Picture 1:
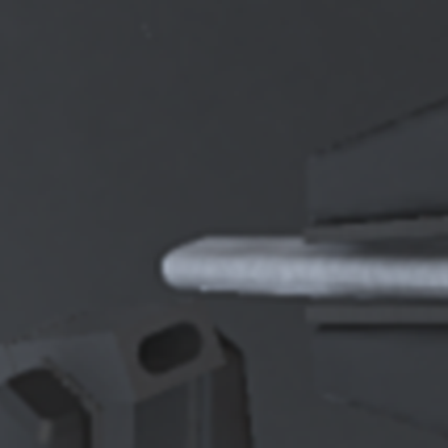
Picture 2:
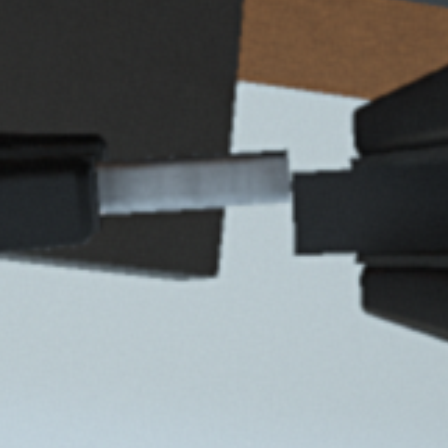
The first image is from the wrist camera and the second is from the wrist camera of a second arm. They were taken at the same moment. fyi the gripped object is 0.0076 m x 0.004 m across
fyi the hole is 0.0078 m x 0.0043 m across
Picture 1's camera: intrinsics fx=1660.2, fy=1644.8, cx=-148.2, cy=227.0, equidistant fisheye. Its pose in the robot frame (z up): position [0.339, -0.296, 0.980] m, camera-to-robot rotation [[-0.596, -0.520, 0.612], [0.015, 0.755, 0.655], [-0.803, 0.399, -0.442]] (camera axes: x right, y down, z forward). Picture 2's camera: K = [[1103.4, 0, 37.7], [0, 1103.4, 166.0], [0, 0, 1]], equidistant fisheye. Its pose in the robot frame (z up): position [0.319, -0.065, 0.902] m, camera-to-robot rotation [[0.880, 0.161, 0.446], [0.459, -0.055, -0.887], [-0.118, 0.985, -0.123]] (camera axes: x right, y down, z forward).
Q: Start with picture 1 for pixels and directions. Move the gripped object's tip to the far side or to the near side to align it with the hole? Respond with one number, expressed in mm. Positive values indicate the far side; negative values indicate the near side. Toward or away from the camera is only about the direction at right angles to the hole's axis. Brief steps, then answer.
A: Picture 1: tip at [194, 262], hole at [170, 348]
Picture 2: tip at [289, 176], hole at [294, 214]
Let g be the gap along the axis, d the offset away from picture 1's camera, and s the offset downward in picture 1
s ≈ -8.3 mm
In picture 1 it looks 3.3 mm out along the axis: 0.48 g + 0.88 d + 0.04 s = 3.3
In picture 2 it looks 0.5 mm out along the axis: 1.0 g + 0.01 d + 0.06 s = 0.5
Solving: g = 1.0 mm, d = 3.6 mm
So: -3.6
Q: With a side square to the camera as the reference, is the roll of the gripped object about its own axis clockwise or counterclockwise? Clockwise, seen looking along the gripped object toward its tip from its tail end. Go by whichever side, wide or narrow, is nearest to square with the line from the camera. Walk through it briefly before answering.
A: Across its tip, its midline runs from [189, 244] to [200, 281]
Square to the camera, that would run from [195, 243] to [194, 282]
So it's rolled about 20° counterclockwise
So: counterclockwise
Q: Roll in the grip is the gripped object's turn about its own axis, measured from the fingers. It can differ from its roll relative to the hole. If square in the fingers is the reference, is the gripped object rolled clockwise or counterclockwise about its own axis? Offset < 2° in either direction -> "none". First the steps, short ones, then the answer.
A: Across its tip, its midline runs from [189, 244] to [200, 281]
Square in the fingers, that would run from [194, 243] to [195, 282]
So it's rolled about 17° counterclockwise
So: counterclockwise
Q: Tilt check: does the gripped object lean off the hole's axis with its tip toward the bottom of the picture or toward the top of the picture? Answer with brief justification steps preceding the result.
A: Tip at [194, 262]
30 mm back along its center line: [372, 267]
If it were straight, that would be at [364, 230]
The difference has a component of 37.7 px toward the bottom of the picture
At about 11.56 px/mm, that's 37.7 / 11.56 = 3.3 mm
Its tail end leans asin(3.3 / 30) = 6° that way, so its tip points toward the top of the picture
So: up
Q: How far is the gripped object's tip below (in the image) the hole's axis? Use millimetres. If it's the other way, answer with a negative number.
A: -8.3
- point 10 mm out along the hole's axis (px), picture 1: [220, 343]
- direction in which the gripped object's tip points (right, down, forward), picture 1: [-0.33, 0.00, 0.94]
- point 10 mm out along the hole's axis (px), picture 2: [220, 217]
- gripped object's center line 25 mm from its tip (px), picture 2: [113, 186]
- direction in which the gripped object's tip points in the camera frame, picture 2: [0.98, -0.06, -0.18]
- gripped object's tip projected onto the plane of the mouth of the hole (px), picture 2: [295, 175]
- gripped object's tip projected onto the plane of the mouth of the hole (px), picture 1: [190, 263]
